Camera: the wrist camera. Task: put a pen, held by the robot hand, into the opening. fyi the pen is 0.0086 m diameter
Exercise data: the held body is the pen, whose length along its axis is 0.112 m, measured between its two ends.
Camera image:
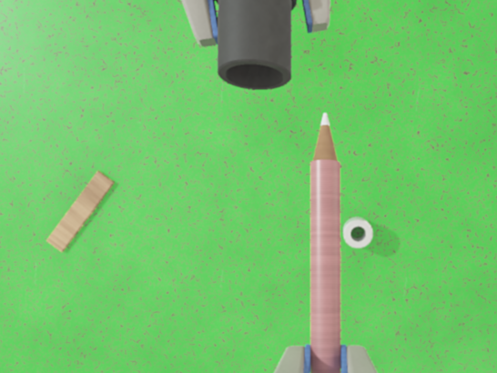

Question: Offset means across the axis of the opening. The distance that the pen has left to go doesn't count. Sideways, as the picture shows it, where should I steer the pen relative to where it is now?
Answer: Further left
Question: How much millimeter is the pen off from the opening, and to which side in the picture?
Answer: 20.0 mm to the right
